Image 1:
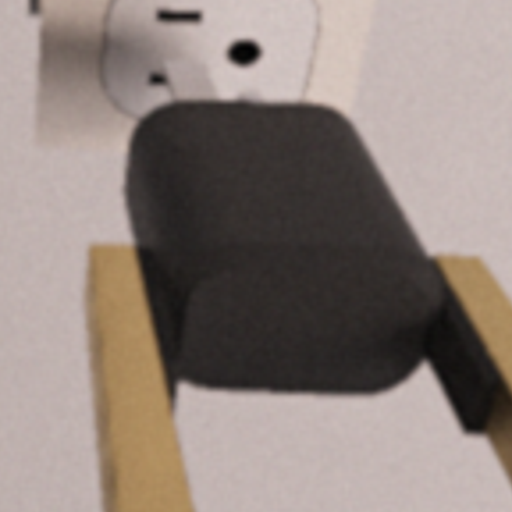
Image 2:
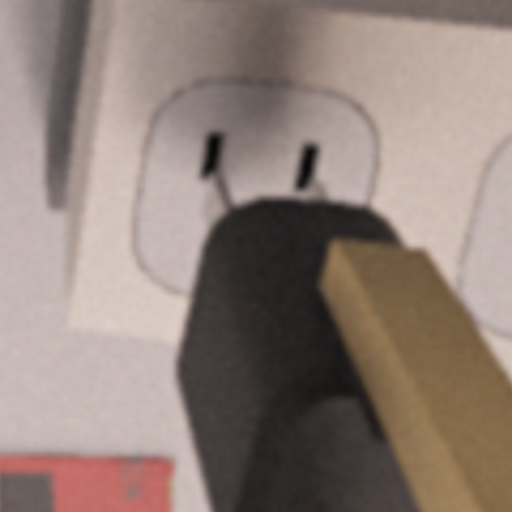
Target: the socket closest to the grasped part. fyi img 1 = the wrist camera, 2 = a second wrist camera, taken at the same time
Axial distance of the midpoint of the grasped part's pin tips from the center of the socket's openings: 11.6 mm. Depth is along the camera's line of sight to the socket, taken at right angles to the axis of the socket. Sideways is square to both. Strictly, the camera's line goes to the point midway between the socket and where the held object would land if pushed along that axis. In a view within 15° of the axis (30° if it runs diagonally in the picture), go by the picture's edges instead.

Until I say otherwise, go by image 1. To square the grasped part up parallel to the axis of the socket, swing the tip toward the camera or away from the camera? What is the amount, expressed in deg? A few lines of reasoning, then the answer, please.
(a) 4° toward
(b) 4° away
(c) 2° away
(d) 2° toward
Tip at (211, 100)
50 mm back along its center line: (295, 314)
If it were straight, that would be at (246, 341)
The difference has a component of 20.6 px toward the camera
At about 5.9 px/mm, that's 20.6 / 5.9 = 3.5 mm
Its back end leans asin(3.5 / 50) = 4° that way, so its tip points away from the camera
Answer: a

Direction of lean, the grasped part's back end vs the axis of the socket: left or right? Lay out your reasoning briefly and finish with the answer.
Tip at (211, 100)
50 mm back along its center line: (295, 314)
If it were straight, that would be at (246, 341)
The difference has a component of 51.9 px right
At about 8.66 px/mm, that's 51.9 / 8.66 = 6.0 mm
Its back end leans asin(6.0 / 50) = 7° that way, so its tip points left
Answer: right
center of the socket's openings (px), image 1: (206, 50)
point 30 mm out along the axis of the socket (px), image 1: (224, 167)
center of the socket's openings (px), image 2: (252, 196)
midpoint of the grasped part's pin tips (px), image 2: (252, 229)
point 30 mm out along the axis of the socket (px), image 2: (284, 296)
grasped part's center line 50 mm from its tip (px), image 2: (354, 489)
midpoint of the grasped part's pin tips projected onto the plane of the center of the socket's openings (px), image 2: (241, 194)
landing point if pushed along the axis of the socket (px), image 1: (205, 58)

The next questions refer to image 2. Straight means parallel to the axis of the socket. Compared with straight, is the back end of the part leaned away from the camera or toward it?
Away from the camera
